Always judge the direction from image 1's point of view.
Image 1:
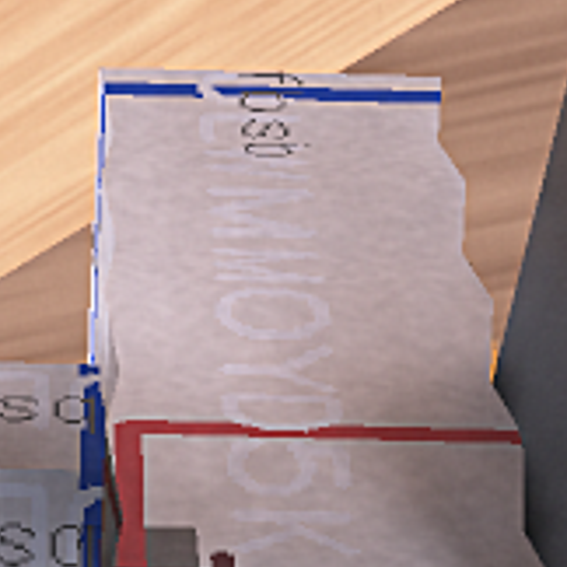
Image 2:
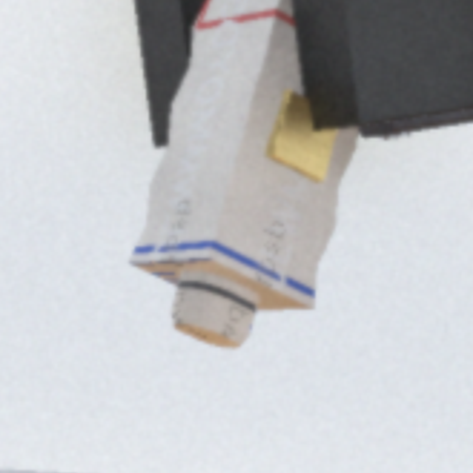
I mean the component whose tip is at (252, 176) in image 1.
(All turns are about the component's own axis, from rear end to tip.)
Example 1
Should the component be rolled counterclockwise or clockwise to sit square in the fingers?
Counterclockwise
